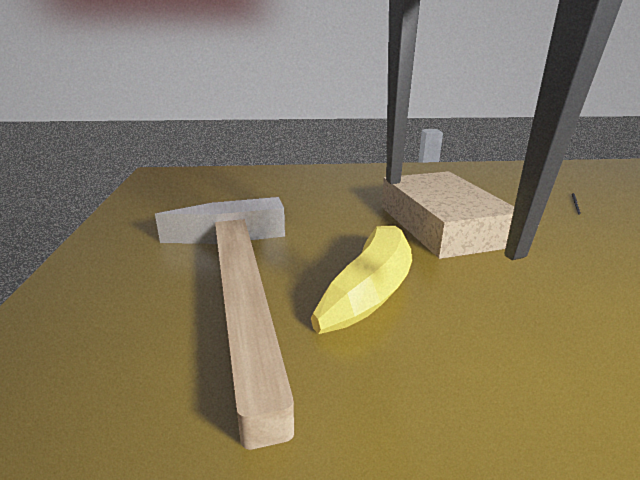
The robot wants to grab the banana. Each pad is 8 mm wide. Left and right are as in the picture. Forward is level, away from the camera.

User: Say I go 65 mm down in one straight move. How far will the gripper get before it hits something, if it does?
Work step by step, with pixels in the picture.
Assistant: Path of the gripper's tip: (442, 212) to (427, 311)
Height above the table: 71 mm to 6 mm
After 41 mm, a finger hits the banana at (386, 241).
Answer: About 41 mm
